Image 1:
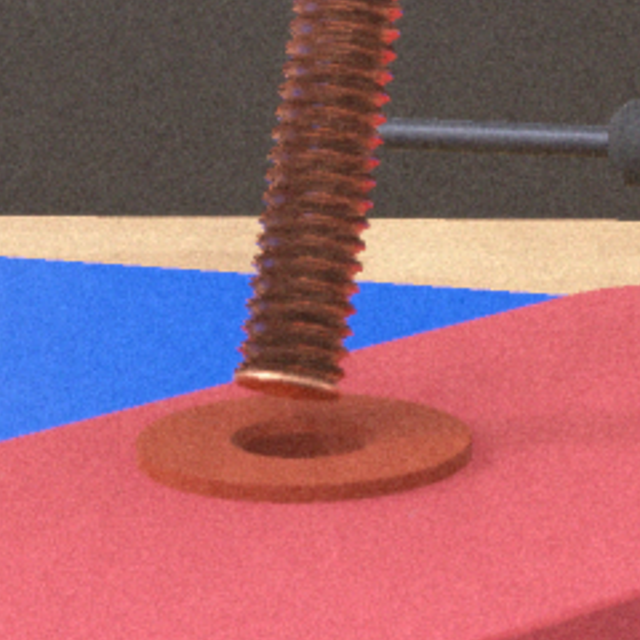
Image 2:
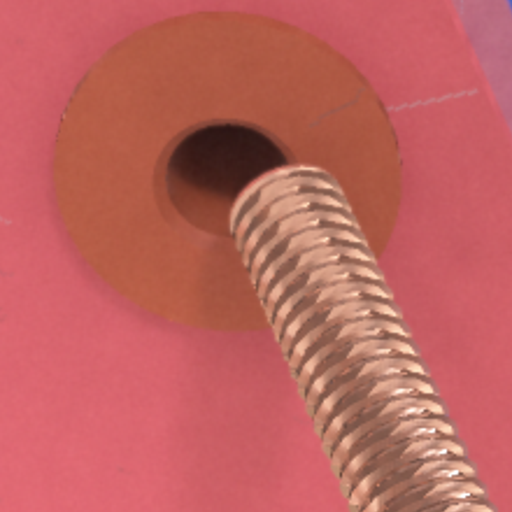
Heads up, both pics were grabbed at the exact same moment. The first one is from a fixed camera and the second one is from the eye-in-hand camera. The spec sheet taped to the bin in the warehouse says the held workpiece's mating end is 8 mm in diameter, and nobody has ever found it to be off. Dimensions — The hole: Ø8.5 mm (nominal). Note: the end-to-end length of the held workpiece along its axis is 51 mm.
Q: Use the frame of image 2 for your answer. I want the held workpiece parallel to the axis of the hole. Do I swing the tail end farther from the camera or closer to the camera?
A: closer
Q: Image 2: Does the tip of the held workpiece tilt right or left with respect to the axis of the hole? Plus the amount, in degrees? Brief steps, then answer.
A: Tip at [283, 205]
20 mm back along its center line: [392, 445]
If it were straight, that would be at [278, 391]
The difference has a component of 122.0 px right
At about 17.25 px/mm, that's 122.0 / 17.25 = 7.1 mm
Its tail end leans asin(7.1 / 20) = 21° that way, so its tip points left
Answer: left, 21 degrees
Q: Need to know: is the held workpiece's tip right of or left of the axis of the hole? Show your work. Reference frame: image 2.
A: Tip at [283, 205], hole at [228, 188]
Gap along the axis ≈ 2.4 mm
Pushed straight in, it lands at [284, 187]
Its miss has a component of 55.2 px right
Scale that way ≈ 15.04 px/mm
Offset = 55.2 / 15.04 = 3.7 mm
Answer: right
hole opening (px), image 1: [303, 437]
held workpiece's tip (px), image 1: [287, 391]
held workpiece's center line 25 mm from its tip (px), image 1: [342, 42]
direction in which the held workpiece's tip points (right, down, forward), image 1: [-0.14, 0.98, -0.14]
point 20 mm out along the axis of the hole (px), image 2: [214, 368]
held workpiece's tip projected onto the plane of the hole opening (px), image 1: [288, 424]
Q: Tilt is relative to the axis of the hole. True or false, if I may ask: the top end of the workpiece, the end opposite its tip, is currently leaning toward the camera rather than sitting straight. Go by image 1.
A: False
